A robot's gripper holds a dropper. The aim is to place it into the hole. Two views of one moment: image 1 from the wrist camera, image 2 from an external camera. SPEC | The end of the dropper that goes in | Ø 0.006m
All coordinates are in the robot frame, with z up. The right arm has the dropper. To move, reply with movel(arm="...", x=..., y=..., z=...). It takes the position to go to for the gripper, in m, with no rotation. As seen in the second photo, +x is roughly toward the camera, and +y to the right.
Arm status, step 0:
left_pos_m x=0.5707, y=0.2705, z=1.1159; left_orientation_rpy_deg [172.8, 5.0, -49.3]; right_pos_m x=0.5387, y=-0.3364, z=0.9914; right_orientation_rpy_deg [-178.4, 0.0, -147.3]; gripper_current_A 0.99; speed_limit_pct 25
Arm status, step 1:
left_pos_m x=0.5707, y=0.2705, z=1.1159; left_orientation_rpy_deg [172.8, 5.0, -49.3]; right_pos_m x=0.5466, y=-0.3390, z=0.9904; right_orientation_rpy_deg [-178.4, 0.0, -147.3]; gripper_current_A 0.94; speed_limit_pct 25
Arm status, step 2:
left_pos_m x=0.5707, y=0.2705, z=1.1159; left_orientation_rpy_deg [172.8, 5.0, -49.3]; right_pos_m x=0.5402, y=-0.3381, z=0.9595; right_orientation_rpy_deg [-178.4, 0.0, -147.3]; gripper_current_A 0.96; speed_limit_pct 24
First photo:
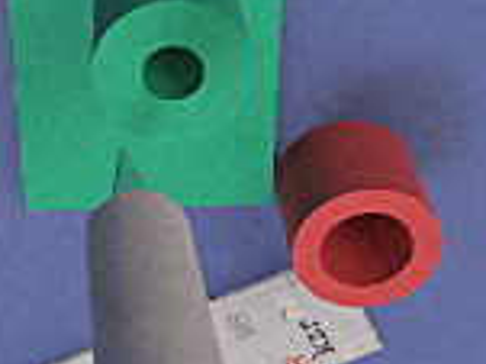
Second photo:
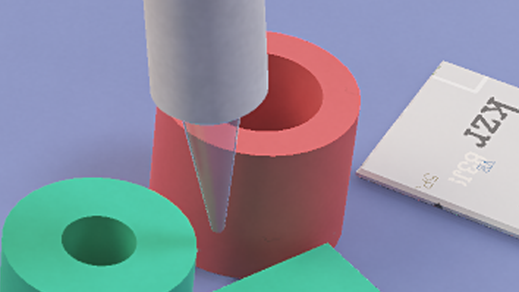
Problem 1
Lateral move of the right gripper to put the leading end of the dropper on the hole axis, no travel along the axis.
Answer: movel(arm="right", x=0.5406, y=-0.3490, z=0.9595)
